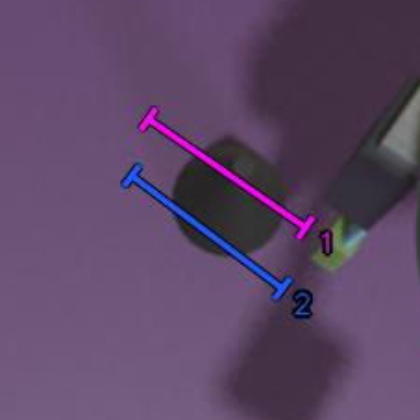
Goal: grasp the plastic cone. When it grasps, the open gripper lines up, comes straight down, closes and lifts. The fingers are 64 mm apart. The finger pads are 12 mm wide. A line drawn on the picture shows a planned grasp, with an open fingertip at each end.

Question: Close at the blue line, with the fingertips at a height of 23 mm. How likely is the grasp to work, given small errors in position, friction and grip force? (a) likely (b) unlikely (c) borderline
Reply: b
